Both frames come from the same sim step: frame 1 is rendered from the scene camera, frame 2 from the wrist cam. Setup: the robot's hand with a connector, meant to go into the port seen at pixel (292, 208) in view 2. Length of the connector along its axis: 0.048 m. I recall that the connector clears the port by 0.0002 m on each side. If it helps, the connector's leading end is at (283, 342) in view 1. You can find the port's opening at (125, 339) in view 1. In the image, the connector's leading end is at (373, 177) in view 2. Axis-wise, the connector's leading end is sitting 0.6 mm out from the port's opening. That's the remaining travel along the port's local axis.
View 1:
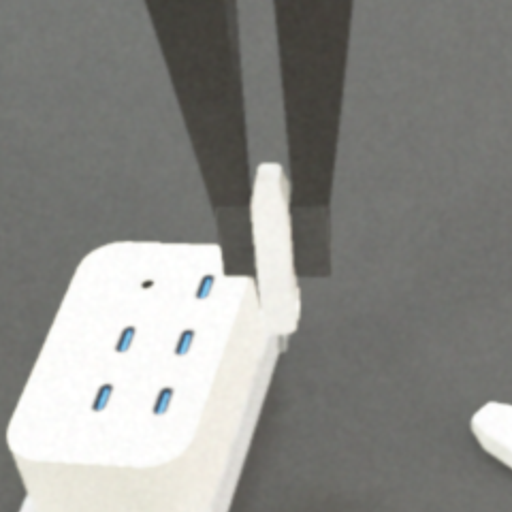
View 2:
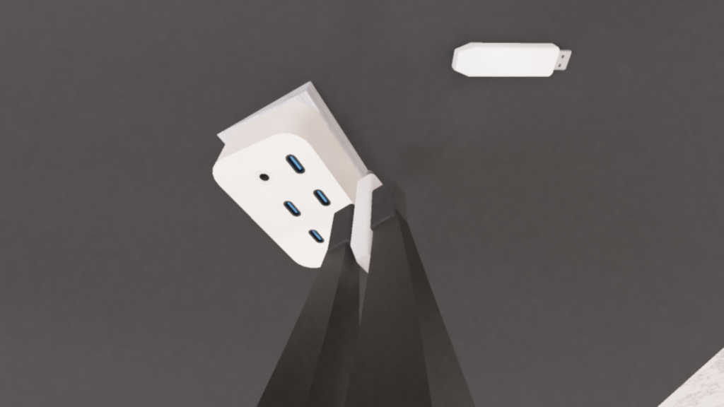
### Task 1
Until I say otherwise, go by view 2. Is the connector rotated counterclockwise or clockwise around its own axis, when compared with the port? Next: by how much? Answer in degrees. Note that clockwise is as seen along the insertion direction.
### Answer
9° counterclockwise
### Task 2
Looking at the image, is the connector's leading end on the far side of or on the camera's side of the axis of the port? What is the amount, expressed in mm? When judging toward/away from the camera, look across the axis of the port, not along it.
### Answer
25.1 mm to the camera's side
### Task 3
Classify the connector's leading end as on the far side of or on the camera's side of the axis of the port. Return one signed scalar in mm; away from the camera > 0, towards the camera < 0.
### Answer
-25.1
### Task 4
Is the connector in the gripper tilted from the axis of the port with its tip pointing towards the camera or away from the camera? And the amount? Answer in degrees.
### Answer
8° away
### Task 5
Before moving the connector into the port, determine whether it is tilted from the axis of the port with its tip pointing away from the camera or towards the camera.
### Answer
Away
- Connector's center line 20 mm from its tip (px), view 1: (277, 275)
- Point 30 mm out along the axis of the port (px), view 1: (98, 248)
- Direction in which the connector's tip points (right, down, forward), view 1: [0.04, 0.80, 0.60]
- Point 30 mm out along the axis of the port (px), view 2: (277, 264)
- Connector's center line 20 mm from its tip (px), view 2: (372, 207)
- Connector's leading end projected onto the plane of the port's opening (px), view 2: (373, 176)
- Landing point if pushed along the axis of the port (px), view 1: (283, 344)
